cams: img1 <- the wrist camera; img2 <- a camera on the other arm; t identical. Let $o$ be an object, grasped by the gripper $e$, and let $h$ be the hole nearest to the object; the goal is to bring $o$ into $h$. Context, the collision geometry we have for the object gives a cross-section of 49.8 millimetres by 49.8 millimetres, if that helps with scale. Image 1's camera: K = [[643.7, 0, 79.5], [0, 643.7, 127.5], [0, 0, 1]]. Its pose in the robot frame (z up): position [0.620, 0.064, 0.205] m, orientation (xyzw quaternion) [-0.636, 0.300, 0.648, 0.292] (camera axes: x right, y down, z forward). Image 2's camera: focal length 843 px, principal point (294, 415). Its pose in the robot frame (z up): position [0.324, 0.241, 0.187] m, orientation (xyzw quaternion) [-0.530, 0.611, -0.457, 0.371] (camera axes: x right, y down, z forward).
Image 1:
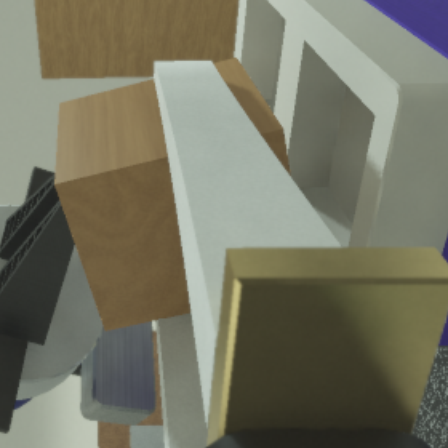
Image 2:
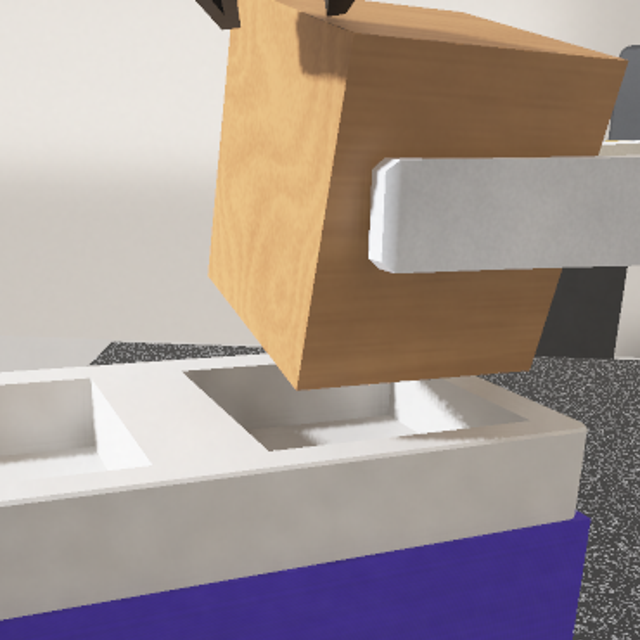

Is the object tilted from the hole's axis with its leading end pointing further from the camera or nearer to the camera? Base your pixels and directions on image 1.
nearer
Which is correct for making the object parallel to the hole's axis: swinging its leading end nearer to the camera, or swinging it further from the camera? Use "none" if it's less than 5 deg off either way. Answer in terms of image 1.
further
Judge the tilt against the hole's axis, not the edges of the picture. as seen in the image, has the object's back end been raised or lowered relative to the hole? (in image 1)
it's been lowered.
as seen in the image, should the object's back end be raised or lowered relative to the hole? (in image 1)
it should be raised.
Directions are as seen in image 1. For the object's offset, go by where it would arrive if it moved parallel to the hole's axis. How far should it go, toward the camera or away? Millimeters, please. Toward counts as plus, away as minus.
-3 mm
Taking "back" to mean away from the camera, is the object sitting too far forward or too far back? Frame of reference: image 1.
too far forward
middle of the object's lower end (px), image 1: (270, 165)
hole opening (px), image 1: (320, 158)
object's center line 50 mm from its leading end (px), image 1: (102, 204)
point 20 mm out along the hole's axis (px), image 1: (251, 159)
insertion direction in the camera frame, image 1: [1.00, -0.02, -0.01]
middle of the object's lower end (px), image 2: (360, 321)
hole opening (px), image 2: (342, 394)
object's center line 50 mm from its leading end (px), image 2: (410, 62)
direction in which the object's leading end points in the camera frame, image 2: [-0.14, 0.85, 0.51]
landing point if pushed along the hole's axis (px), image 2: (356, 392)
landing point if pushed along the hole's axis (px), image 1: (323, 164)
